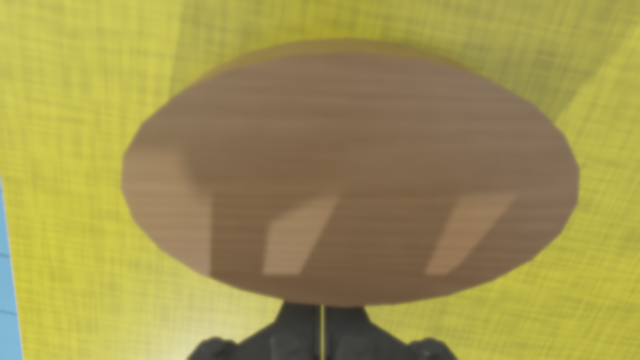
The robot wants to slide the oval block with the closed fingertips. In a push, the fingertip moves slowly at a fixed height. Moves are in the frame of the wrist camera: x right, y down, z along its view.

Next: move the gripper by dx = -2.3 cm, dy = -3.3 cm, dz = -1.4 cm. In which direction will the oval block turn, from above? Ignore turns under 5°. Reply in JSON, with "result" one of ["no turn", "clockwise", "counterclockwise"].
{"result": "clockwise"}

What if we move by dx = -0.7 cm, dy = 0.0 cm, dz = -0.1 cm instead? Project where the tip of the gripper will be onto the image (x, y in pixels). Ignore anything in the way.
(292, 322)

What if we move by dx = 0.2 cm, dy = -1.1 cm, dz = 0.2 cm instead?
(331, 273)
